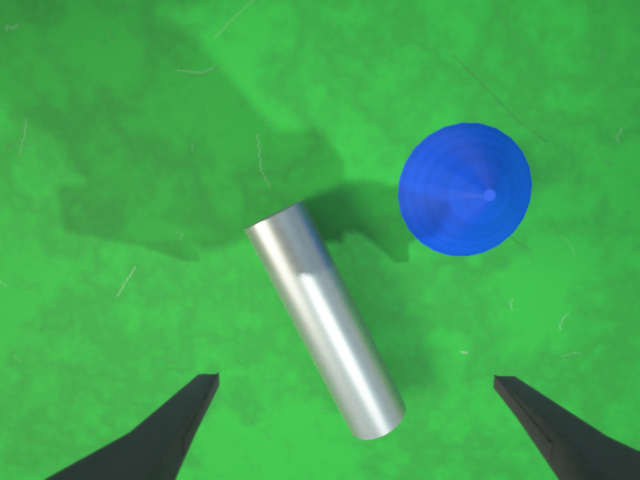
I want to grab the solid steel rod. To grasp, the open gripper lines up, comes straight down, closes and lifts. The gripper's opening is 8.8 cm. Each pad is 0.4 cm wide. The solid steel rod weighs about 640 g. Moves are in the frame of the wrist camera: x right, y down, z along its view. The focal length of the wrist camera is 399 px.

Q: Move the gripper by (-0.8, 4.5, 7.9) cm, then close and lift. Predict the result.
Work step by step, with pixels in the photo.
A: Open fingertips: (242, 412) and (411, 413)
Their height above the table: 0.8 cm
Way in: clear.
The fingers overlap it by 2.2 cm from their tips.
They only catch its edge, so the first finger pushes it aside.
Answer: A finger catches its edge, and pushes it aside.

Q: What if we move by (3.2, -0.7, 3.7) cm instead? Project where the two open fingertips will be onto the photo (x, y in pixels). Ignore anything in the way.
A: (317, 330) and (530, 332)

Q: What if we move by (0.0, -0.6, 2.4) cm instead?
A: (236, 341) and (466, 342)

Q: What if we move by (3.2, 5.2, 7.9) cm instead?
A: (319, 426) and (489, 427)

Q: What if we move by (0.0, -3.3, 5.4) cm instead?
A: (249, 266) and (441, 267)

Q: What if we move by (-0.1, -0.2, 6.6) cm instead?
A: (251, 327) and (431, 328)
